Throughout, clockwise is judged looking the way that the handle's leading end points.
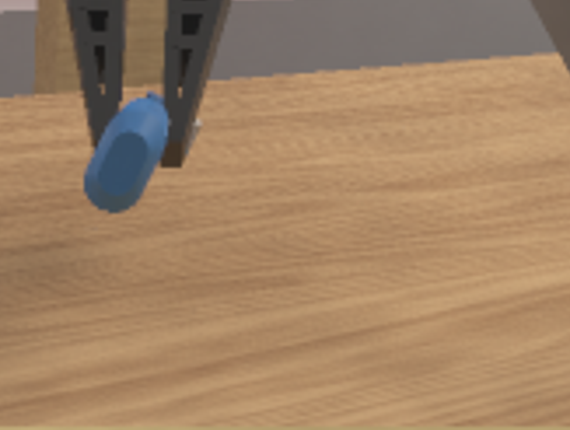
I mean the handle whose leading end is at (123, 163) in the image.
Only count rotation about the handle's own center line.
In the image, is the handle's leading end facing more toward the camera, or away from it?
Toward

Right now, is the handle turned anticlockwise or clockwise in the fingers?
Anticlockwise
